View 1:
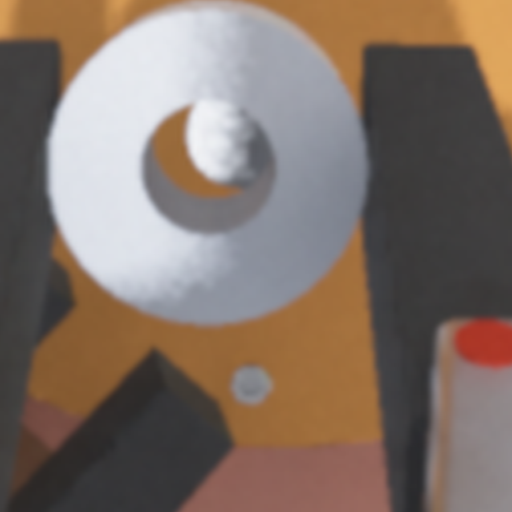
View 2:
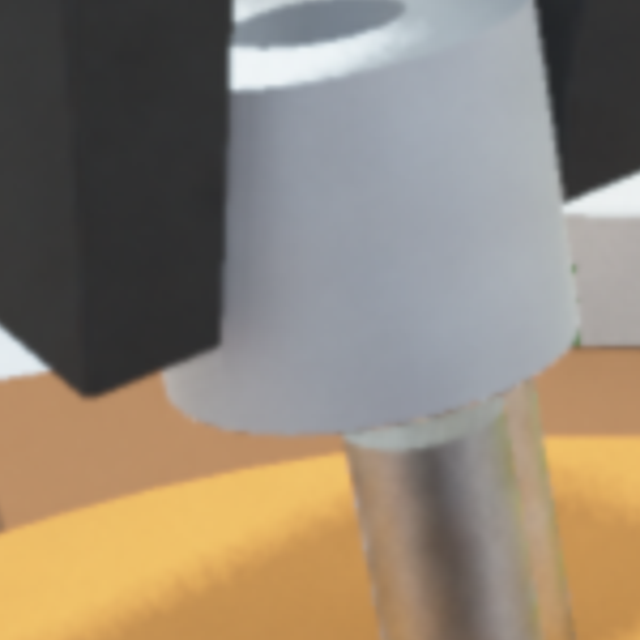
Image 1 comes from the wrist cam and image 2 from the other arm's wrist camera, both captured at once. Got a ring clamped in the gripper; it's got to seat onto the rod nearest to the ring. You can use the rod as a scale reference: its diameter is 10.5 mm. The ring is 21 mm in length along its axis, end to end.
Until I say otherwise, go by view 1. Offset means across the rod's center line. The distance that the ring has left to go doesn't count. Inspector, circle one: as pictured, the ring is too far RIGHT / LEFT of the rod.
Left
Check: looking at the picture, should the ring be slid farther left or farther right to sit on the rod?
Farther right
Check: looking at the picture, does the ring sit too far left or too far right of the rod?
Too far left
